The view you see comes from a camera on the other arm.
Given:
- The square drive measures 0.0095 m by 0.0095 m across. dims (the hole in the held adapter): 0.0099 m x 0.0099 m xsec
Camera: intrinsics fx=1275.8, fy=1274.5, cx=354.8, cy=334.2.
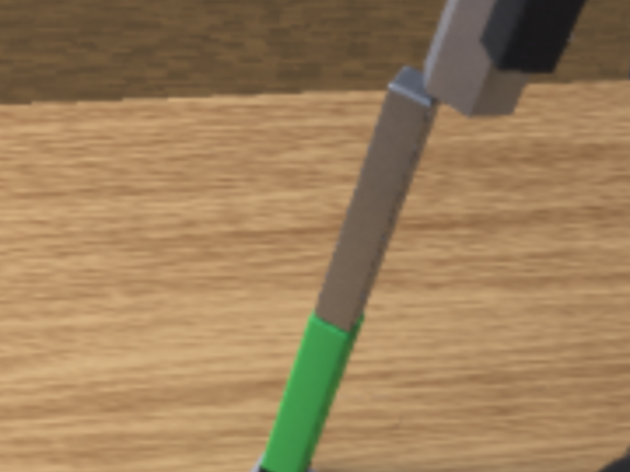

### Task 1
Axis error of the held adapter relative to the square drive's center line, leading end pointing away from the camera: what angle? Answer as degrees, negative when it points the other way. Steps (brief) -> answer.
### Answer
Leading end at (467, 90)
10 mm back along its center line: (484, 46)
If it were straight, that would be at (484, 47)
The difference has a component of 1.1 px further from the camera
At about 2.66 px/mm, that's 1.1 / 2.66 = 0.4 mm
Its rear end leans asin(0.4 / 10) = 2° that way, so its leading end points nearer to the camera
Answer: -2
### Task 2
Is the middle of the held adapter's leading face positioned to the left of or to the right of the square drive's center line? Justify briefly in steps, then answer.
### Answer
Leading end at (467, 90), square drive at (419, 83)
Gap along the axis ≈ 2.5 mm
Pushed straight on, it lands at (463, 101)
Its miss has a component of 48.0 px to the right
Scale that way ≈ 5.13 px/mm
Offset = 48.0 / 5.13 = 9.4 mm
Answer: Right
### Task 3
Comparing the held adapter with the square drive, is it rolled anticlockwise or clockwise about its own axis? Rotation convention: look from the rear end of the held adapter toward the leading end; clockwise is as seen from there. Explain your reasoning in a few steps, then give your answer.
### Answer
Across its leading end, its midline runs from (424, 78) to (510, 102)
Matched to the square drive, that would run from (426, 71) to (508, 110)
So it's rolled about 20° anticlockwise
Answer: Anticlockwise
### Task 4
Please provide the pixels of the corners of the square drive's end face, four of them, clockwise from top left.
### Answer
(408, 65), (444, 82), (430, 100), (393, 83)
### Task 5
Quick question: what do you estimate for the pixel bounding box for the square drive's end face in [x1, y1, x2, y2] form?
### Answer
[393, 65, 444, 100]
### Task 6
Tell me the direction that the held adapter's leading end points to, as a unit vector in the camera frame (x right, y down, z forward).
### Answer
[-0.27, 0.71, 0.65]
